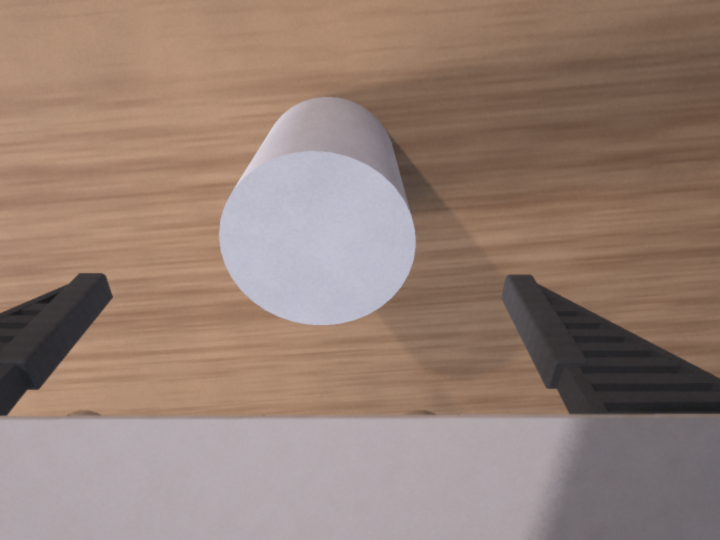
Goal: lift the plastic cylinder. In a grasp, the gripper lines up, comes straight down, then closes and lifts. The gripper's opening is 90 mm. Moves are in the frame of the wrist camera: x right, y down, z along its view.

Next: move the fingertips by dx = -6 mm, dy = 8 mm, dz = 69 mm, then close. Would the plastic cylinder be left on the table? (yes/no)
yes
